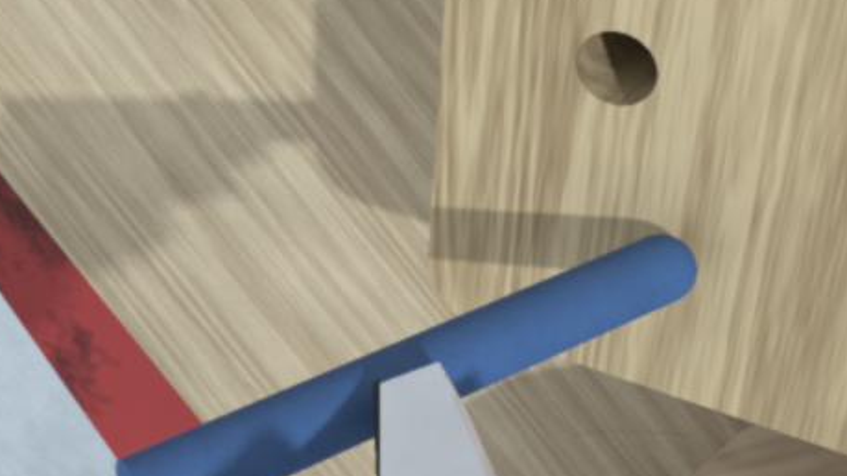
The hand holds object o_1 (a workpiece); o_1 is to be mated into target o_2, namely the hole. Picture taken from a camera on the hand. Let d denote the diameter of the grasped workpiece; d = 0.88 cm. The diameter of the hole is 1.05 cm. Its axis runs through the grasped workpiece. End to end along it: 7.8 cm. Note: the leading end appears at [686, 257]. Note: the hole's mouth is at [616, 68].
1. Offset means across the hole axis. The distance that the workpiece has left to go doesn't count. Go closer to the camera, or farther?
Closer.
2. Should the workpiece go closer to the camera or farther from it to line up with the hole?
Closer
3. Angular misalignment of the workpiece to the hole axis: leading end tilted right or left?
right
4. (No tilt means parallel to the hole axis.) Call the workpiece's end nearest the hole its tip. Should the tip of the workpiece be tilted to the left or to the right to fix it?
The tip should be tilted to the left.
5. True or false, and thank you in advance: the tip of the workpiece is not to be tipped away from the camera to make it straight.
False
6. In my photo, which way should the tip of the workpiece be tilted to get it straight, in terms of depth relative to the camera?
Away from the camera
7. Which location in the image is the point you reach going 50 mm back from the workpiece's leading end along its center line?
[356, 401]
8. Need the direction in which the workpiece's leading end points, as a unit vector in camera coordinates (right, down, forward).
[0.87, -0.26, 0.42]
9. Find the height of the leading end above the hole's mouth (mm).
2.2 mm
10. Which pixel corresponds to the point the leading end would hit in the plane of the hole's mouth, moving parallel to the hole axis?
[690, 248]
